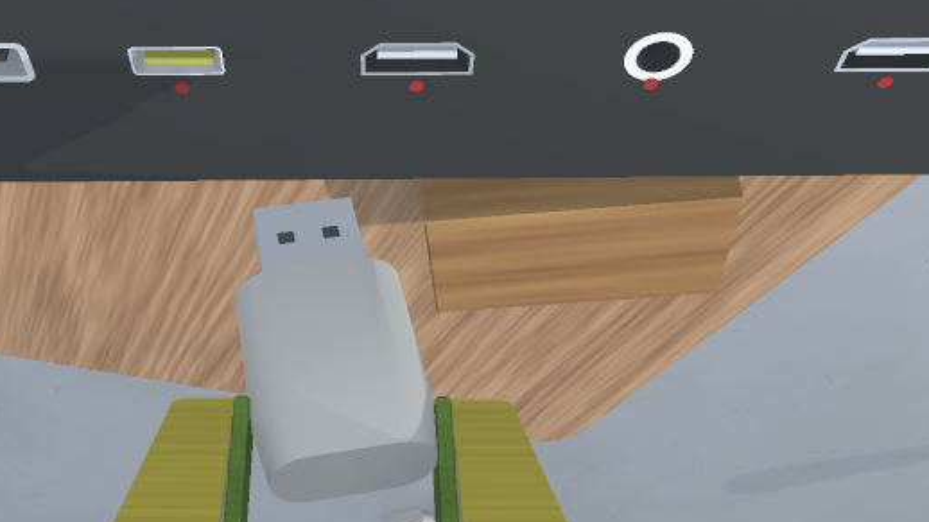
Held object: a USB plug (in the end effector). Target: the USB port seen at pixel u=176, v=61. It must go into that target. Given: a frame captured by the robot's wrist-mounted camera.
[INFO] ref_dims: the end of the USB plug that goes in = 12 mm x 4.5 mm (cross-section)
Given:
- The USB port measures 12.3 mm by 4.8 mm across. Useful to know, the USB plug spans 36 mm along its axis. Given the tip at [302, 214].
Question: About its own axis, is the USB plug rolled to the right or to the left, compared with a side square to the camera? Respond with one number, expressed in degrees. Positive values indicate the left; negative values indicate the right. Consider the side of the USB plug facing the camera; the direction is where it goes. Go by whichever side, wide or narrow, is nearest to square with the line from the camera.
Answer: -6.1
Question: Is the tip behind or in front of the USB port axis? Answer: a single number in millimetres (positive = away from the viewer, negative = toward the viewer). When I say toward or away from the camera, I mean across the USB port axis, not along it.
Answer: -4.9
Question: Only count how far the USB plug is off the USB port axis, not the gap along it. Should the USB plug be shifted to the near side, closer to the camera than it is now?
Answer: No
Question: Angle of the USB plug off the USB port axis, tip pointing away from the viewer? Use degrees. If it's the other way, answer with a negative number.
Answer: 10.5
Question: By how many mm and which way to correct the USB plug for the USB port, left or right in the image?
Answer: 17.9 mm left
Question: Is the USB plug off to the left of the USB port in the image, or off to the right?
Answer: It's off to the right.
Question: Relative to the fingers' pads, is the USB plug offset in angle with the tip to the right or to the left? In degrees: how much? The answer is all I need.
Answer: 10.1° left
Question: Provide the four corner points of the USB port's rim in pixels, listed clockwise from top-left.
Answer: [129, 49], [218, 48], [222, 72], [136, 73]
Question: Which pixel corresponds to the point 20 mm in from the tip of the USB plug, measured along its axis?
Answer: [328, 342]
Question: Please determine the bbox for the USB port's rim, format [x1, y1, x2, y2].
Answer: [129, 48, 222, 73]
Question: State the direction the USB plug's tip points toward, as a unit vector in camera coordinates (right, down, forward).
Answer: [-0.18, -0.70, 0.69]
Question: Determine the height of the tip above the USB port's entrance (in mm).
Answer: 28.2
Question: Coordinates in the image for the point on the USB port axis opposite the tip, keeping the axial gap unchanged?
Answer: [154, 225]
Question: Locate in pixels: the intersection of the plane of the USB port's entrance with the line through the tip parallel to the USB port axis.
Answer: [308, 50]
